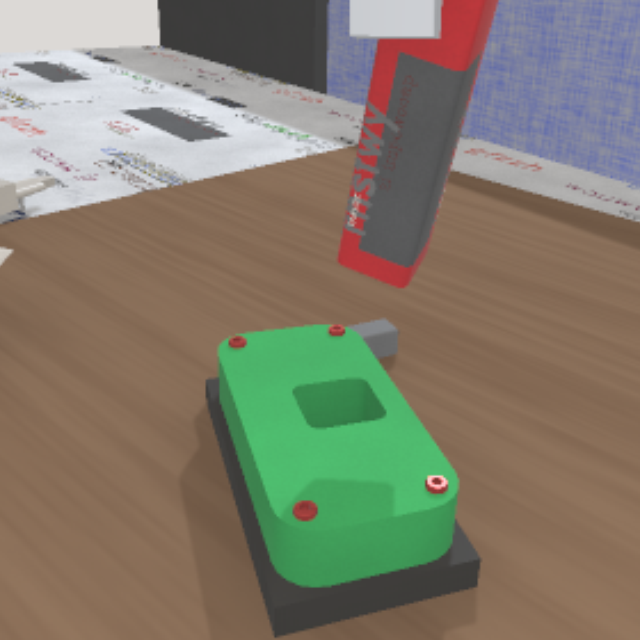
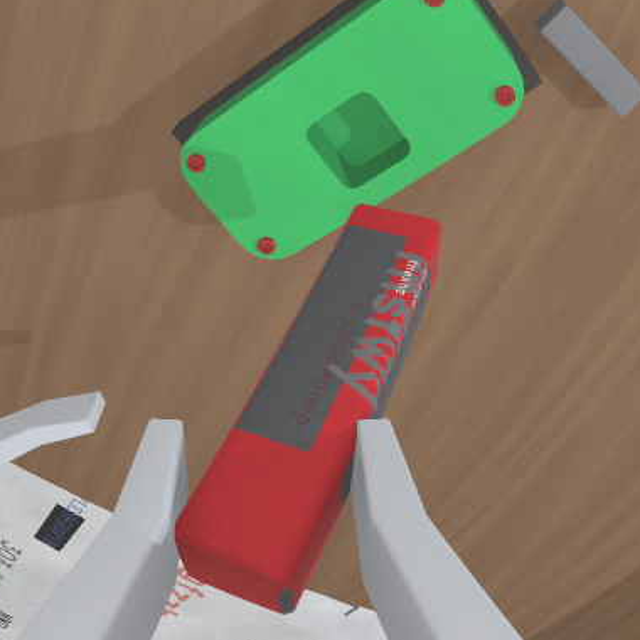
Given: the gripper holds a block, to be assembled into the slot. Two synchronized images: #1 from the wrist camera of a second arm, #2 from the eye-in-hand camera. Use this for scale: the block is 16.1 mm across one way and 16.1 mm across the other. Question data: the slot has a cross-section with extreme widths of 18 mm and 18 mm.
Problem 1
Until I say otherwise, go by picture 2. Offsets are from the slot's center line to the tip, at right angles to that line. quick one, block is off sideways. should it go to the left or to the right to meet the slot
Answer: to the left

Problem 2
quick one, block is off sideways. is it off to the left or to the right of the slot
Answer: to the right

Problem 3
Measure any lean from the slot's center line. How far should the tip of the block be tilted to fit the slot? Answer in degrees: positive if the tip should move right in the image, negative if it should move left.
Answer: -13.1°

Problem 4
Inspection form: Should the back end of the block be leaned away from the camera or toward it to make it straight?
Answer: The back end should be leaned 13.6° toward the camera.

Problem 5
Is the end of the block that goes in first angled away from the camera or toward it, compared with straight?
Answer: toward

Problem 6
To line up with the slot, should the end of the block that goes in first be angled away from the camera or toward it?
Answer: away

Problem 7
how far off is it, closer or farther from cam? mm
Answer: farther, 4.6 mm

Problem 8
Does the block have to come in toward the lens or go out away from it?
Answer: in

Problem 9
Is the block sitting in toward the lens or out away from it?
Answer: out

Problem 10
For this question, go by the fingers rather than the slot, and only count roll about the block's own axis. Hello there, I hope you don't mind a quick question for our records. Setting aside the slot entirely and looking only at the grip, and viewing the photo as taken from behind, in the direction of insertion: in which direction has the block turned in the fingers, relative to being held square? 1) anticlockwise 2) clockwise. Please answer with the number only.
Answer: 1

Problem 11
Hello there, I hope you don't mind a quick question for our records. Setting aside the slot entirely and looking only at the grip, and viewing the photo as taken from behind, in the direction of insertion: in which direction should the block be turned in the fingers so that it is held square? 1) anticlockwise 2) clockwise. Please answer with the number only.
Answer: 2

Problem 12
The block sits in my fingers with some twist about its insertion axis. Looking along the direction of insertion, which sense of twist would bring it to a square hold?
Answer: Clockwise
